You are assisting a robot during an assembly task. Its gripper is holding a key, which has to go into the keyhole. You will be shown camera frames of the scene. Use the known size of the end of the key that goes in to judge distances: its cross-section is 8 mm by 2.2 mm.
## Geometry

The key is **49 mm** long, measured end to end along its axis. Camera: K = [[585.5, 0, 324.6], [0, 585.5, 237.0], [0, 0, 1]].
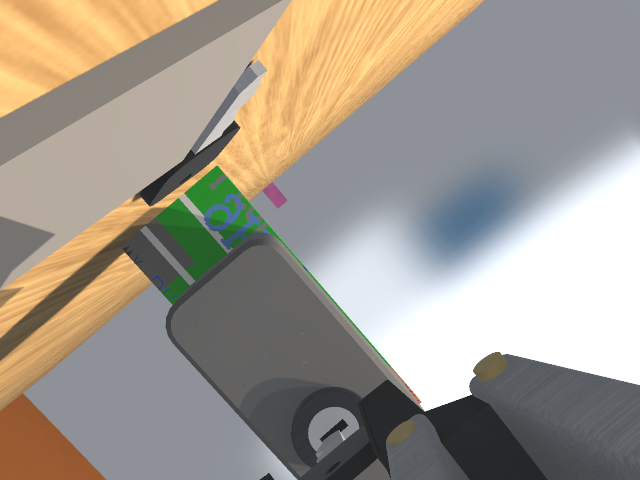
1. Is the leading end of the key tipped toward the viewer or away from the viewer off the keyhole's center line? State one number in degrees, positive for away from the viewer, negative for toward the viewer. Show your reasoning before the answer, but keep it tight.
If it were straight, the key would be seen about 23° from end-on
It's seen about 8° from end-on
Its rear end leans 23 - 8 = 15° toward the viewer, so its leading end points away from the viewer
=> 15
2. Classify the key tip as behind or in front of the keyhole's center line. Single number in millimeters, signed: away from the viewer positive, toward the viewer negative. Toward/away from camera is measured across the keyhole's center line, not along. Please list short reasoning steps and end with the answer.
Leading end at x=328, y=441, keyhole at x=333, y=432
Gap along the axis ≈ 2.3 mm
Pushed straight in, it lands at x=328, y=438
Its miss has a component of 4.0 px away from the viewer
Scale that way ≈ 3.58 px/mm
Offset = 4.0 / 3.58 = 1.1 mm
=> 1.1
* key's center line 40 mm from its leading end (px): x=336, y=470
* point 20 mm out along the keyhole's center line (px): x=343, y=465
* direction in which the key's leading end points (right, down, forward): [-0.03, 0.20, 0.98]
